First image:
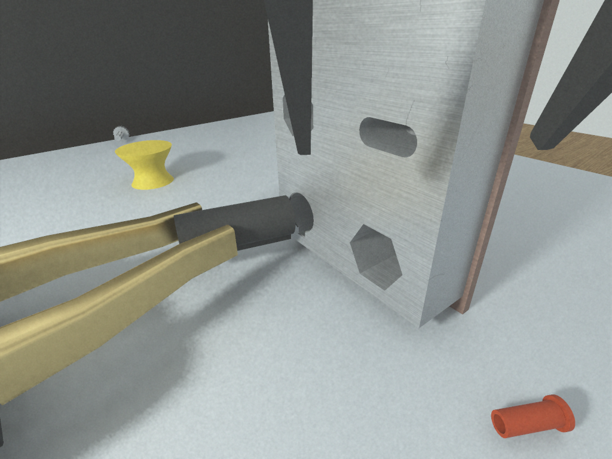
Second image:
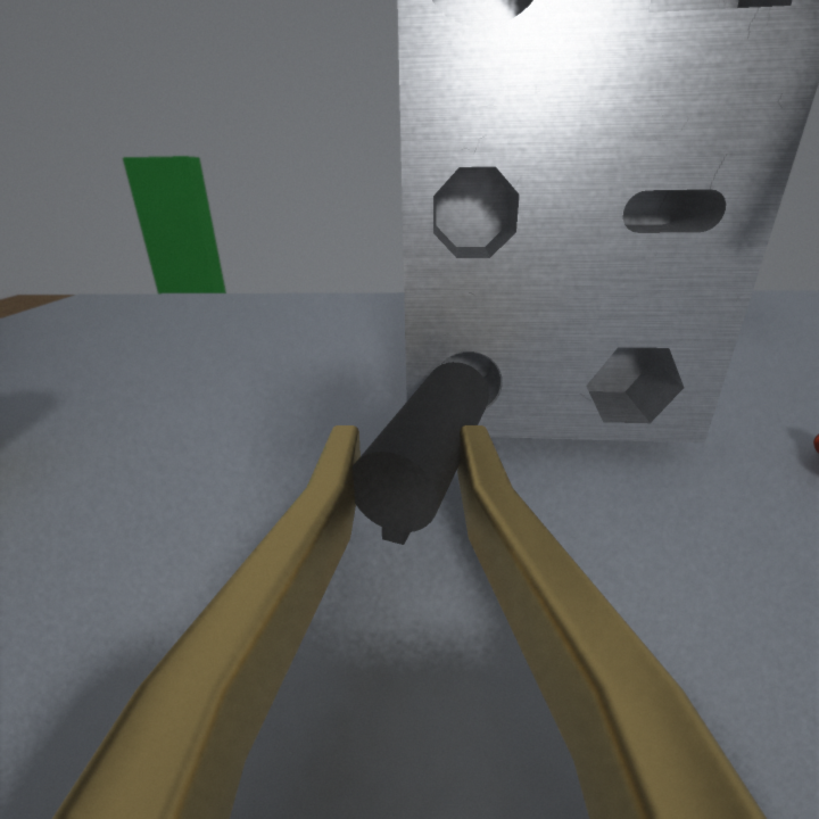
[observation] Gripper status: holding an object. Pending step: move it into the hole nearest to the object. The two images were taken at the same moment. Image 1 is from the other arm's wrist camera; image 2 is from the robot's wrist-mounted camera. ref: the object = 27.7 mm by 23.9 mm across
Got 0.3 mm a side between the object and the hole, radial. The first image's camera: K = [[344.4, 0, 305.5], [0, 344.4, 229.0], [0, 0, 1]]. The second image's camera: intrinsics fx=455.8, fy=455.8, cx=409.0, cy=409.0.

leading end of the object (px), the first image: (288, 214)
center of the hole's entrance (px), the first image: (300, 212)
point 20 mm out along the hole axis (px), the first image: (272, 222)
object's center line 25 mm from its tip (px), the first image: (248, 222)
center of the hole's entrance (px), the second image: (467, 383)
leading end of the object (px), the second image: (456, 392)
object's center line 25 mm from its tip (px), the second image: (437, 423)
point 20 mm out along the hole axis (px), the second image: (469, 407)
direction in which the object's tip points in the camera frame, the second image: [0.34, -0.42, 0.84]
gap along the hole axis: 6 mm
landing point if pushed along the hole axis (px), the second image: (456, 386)
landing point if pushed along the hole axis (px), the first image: (296, 211)

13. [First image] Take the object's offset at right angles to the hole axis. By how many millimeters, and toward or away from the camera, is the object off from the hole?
4 mm away from the camera.

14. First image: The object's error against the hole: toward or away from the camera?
Away

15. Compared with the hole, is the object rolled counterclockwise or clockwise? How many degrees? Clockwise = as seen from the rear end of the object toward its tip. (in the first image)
clockwise, 1 degree

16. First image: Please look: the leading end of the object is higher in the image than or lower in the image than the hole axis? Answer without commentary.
higher

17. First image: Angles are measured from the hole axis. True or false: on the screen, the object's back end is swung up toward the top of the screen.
True

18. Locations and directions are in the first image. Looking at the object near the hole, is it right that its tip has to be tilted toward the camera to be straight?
No

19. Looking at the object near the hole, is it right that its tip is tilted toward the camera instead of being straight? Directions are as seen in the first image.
Yes

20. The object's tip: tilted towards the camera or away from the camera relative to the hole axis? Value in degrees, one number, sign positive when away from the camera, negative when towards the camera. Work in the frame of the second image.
2

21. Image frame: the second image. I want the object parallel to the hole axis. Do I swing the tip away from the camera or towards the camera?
towards
